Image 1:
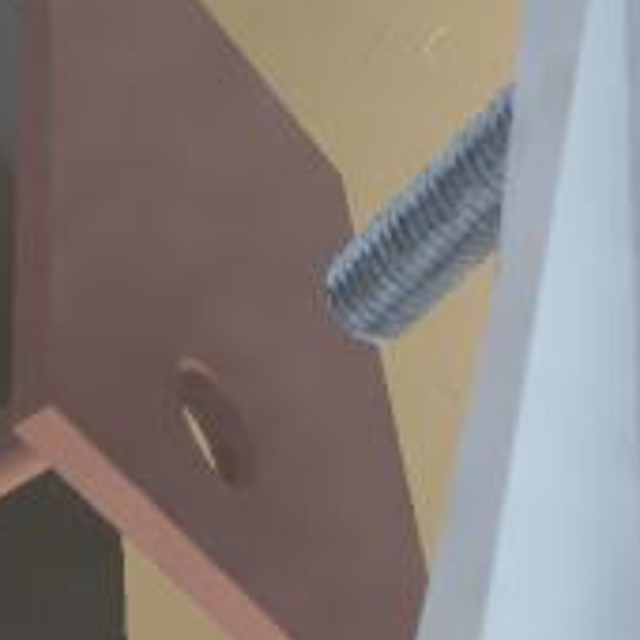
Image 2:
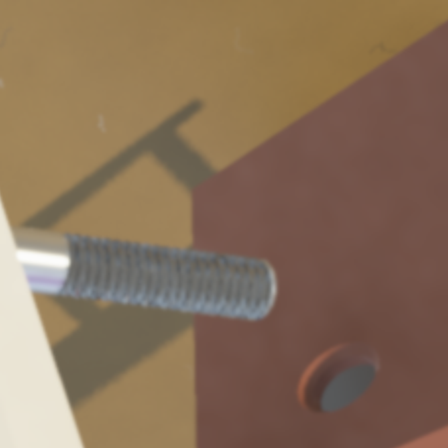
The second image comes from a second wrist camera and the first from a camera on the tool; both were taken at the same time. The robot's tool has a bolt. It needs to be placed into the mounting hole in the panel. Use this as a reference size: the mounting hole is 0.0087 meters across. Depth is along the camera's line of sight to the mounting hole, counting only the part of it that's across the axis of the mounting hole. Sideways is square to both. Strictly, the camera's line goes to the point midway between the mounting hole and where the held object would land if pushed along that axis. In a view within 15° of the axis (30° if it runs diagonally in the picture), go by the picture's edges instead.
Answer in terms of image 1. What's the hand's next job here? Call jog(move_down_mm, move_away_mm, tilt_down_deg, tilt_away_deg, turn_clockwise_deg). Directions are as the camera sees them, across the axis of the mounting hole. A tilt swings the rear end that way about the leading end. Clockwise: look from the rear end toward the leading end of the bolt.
jog(2.6, -2.6, 9, 33, 0)
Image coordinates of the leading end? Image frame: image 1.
(366, 299)
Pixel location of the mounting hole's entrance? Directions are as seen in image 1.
(218, 425)
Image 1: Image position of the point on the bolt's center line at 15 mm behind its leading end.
(473, 195)
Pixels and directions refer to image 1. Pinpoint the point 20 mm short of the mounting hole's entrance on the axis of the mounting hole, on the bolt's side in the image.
(447, 291)
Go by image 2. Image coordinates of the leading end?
(259, 289)
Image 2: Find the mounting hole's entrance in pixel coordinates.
(337, 377)
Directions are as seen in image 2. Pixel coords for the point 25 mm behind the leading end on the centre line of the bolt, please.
(69, 265)
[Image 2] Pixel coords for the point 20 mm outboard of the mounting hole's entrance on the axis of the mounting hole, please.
(229, 273)
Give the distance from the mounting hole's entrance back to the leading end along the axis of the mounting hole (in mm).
13.7 mm
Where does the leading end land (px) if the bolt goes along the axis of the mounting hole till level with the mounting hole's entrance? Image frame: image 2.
(331, 359)
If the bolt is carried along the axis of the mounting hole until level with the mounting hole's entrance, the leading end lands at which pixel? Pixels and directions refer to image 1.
(213, 389)
